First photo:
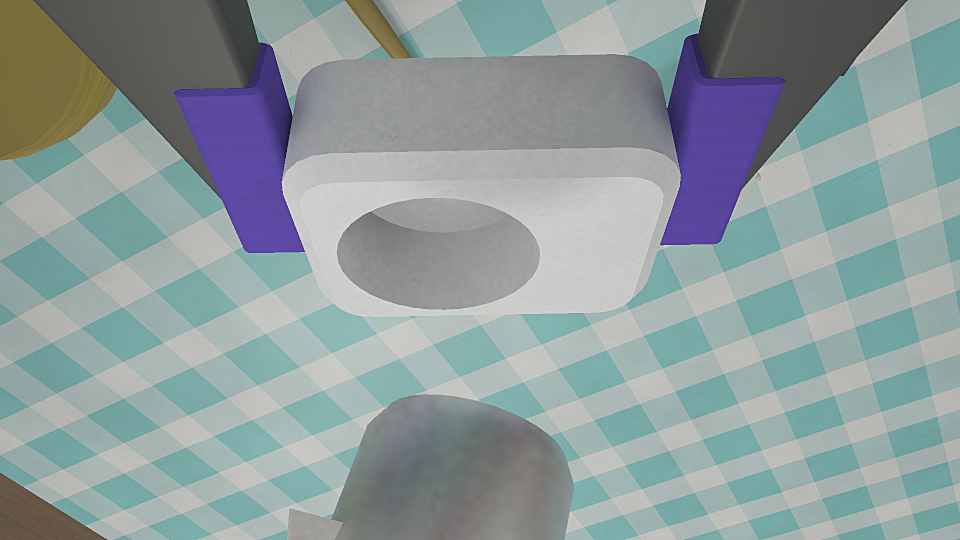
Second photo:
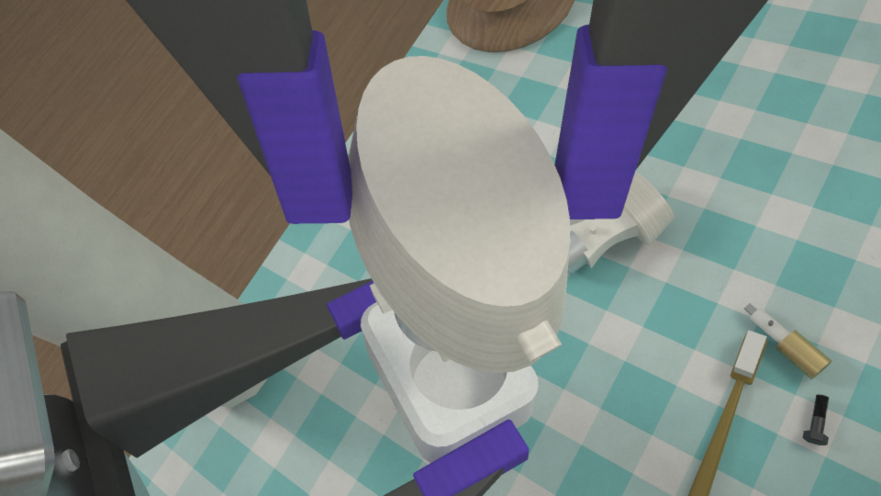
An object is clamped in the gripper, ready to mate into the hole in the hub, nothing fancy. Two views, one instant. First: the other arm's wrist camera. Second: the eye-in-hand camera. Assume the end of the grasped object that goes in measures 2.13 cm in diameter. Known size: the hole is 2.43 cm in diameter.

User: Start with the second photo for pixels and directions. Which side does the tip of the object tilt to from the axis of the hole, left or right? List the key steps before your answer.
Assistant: Tip at (441, 306)
50 mm back along its center line: (453, 222)
If it were straight, that would be at (434, 148)
The difference has a component of 17.7 px right
At about 6.39 px/mm, that's 17.7 / 6.39 = 2.8 mm
Its back end leans asin(2.8 / 50) = 3° that way, so its tip points left
Answer: left

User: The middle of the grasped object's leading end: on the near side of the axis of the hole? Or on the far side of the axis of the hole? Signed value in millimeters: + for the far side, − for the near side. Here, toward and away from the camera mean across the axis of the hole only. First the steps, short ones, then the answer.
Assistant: The second photo: tip at (441, 306), hole at (458, 362)
The first photo: tip at (473, 442), hole at (439, 260)
Let g be the gap along the axis, d the offset away from the second photo's camera, and s the offset to the right in the second photo
s ≈ -3.7 mm
In the second photo it looks 12.4 mm out along the axis: 0.43 g + 0.9 d + 0.02 s = 12.4
In the first photo it looks 18.3 mm out along the axis: 0.84 g + 0.22 d + 0.5 s = 18.3
Solving: g = 23.3 mm, d = 2.7 mm
Answer: 2.7

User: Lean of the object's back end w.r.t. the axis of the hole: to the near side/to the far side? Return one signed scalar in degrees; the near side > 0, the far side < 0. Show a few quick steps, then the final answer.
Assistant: If it were straight, the object would be seen about 30° from end-on
It's seen about 15° from end-on
Its back end leans 30 - 15 = 15° to the near side, so its tip points to the far side
Answer: 15
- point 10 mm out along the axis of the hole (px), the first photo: (437, 334)
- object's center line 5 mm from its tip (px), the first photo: (460, 489)
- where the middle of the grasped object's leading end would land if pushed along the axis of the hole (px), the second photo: (443, 353)
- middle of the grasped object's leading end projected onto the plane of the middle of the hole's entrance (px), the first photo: (471, 249)
